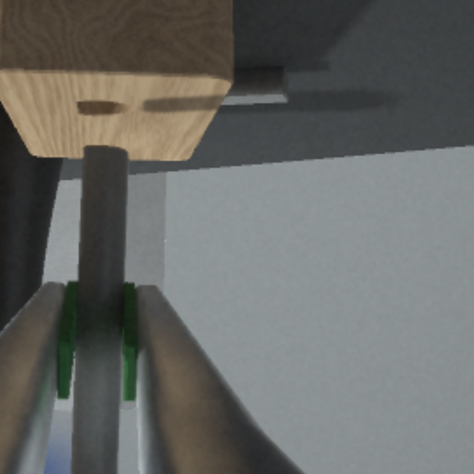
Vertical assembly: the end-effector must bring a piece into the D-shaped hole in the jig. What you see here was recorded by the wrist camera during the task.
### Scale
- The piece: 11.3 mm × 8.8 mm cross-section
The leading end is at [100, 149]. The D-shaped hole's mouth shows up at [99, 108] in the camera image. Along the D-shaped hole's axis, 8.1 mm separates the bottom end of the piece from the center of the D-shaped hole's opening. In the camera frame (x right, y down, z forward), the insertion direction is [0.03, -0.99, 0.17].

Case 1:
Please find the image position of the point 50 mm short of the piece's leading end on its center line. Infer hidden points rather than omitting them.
[90, 407]
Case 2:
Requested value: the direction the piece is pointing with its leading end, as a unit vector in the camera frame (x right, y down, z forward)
[0.04, -0.99, 0.17]
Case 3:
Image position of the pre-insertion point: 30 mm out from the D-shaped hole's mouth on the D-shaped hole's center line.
[94, 261]
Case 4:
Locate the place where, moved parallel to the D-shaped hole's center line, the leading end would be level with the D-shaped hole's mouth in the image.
[101, 109]
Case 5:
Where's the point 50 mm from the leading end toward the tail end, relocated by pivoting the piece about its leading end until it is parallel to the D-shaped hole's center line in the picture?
[92, 407]
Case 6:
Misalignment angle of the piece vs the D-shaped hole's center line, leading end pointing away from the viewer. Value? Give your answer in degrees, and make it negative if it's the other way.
0
